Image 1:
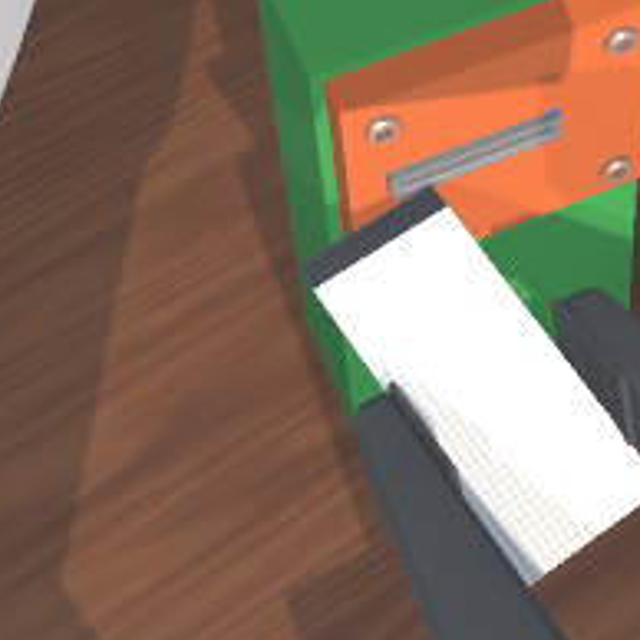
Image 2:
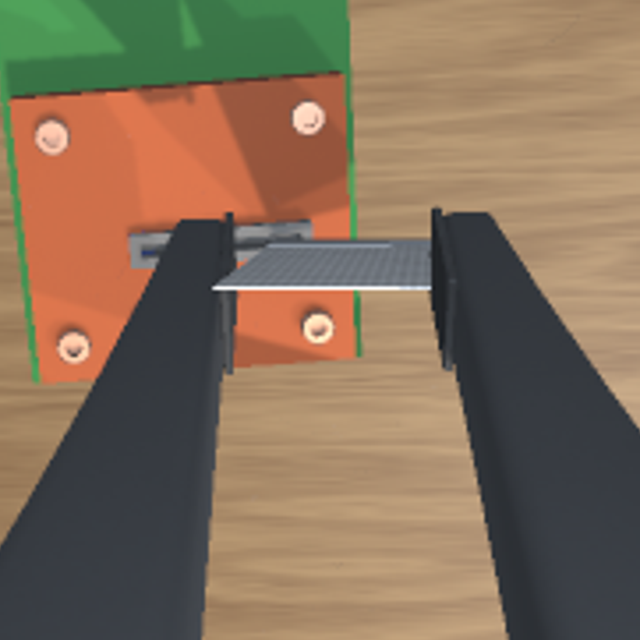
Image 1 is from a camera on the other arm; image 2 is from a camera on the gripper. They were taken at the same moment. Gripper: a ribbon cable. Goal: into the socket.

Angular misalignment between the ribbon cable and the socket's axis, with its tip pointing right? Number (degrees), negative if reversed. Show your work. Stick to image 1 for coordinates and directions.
Tip at (365, 225)
50 mm back along its center line: (592, 534)
If it were straight, that would be at (518, 555)
The difference has a component of 74.6 px right
At about 8.28 px/mm, that's 74.6 / 8.28 = 9.0 mm
Its back end leans asin(9.0 / 50) = 10° that way, so its tip points left
So: -10
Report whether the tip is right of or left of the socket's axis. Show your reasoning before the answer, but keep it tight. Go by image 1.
Tip at (365, 225), socket at (477, 159)
Gap along the axis ≈ 3.6 mm
Pushed straight in, it lands at (355, 205)
Its miss has a component of 129.8 px left
Scale that way ≈ 7.23 px/mm
Offset = 129.8 / 7.23 = 18.0 mm
So: Left
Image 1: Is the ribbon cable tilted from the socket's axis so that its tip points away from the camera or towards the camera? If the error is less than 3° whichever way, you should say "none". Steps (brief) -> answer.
If it were straight, the ribbon cable would be seen about 58° from end-on
It's seen about 69° from end-on
Its back end leans 69 - 58 = 11° away from the camera, so its tip points towards the camera
So: Towards
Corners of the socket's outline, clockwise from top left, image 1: (402, 184), (551, 127), (551, 134), (402, 190)
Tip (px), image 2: (353, 241)
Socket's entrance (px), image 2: (221, 245)
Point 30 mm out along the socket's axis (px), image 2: (235, 301)
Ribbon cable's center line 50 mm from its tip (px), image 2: (321, 287)
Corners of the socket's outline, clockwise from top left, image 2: (141, 246), (300, 233), (301, 244), (142, 257)
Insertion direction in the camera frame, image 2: [-0.05, -0.27, 0.96]
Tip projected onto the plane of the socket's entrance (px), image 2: (349, 235)
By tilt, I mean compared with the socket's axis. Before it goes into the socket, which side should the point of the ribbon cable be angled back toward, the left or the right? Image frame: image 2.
It should be angled back toward the left.
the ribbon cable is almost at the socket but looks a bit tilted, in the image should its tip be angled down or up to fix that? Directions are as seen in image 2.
its tip should be angled up.
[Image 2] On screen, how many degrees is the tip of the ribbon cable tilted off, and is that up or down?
7°, down
